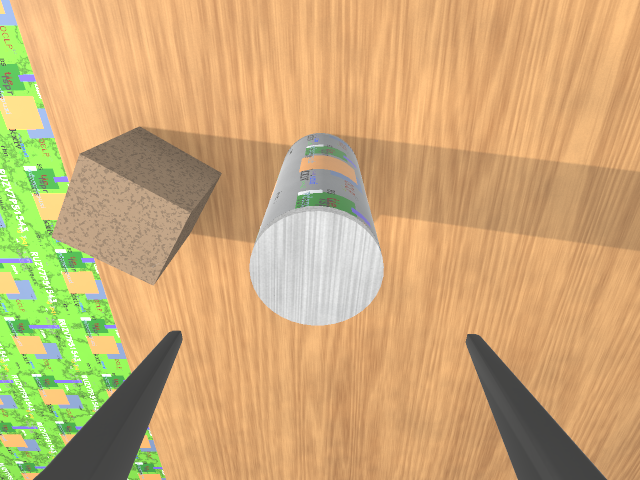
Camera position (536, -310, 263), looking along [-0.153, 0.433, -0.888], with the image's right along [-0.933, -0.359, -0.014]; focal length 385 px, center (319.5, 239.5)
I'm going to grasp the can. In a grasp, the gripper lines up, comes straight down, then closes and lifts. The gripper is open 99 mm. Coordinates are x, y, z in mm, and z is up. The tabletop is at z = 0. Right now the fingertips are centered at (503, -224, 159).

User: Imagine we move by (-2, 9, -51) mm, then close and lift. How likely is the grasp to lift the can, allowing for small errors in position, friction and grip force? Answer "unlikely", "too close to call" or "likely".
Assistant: too close to call
